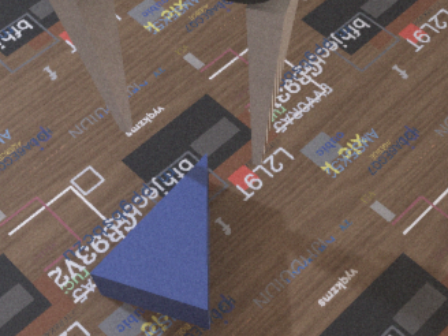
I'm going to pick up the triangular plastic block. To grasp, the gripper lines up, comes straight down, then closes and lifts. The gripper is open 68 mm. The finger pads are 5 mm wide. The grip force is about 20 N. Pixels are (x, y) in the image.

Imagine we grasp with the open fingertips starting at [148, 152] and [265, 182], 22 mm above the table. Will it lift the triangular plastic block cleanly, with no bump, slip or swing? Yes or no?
Yes
